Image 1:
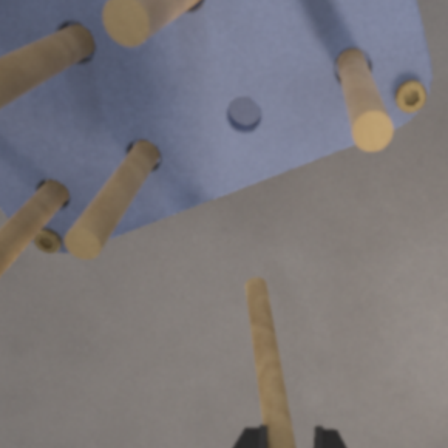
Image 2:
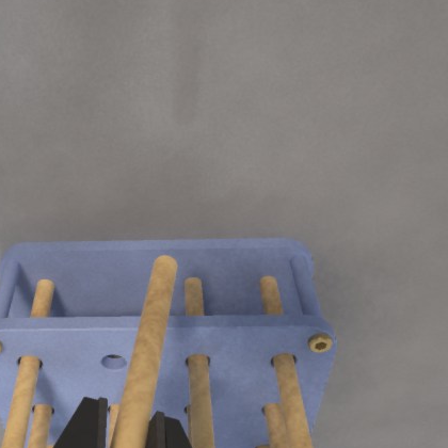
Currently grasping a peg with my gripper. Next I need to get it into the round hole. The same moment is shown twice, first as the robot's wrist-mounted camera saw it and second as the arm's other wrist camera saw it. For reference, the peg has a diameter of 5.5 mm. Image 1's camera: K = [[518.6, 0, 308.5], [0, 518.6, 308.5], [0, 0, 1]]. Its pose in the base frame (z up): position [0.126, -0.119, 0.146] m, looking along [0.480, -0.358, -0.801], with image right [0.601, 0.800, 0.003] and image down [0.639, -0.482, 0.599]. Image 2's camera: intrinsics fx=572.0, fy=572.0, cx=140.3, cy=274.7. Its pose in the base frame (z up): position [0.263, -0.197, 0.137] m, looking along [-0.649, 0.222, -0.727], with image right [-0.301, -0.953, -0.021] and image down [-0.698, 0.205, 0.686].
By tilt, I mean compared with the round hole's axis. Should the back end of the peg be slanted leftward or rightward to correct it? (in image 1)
It should be slanted leftward.
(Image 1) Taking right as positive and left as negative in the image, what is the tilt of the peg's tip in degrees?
-11°
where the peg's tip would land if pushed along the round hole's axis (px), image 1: (256, 282)
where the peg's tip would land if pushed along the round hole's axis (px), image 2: (165, 260)
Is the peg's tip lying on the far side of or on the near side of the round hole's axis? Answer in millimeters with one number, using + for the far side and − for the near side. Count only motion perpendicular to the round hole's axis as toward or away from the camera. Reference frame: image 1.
+40
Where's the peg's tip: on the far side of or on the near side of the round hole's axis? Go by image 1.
far side
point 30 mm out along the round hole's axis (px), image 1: (224, 170)
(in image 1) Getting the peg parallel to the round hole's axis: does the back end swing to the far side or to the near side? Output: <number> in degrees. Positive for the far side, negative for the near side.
-3
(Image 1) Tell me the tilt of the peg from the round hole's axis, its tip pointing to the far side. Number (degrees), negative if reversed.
-3
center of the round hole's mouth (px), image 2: (113, 363)
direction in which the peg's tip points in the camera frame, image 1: [-0.17, -0.66, 0.73]
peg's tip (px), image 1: (256, 285)
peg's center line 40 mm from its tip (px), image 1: (275, 414)
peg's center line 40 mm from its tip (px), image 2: (139, 392)
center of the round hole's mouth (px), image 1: (243, 114)
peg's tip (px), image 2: (165, 265)
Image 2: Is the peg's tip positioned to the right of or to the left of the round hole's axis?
right
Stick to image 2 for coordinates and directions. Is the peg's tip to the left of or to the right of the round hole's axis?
right
